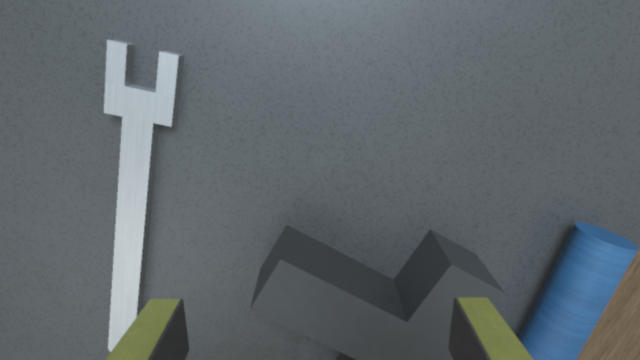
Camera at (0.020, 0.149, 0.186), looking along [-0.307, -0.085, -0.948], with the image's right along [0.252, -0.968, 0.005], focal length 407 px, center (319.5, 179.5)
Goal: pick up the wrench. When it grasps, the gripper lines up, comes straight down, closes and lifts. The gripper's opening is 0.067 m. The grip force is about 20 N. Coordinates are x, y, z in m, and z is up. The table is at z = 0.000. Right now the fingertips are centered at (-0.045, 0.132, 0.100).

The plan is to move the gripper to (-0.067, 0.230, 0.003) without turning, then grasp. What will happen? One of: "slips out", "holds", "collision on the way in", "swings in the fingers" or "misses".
holds

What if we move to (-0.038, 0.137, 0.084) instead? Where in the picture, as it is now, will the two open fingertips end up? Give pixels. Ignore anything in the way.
(189, 263) and (425, 262)

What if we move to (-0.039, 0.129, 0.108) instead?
(192, 328) and (483, 327)
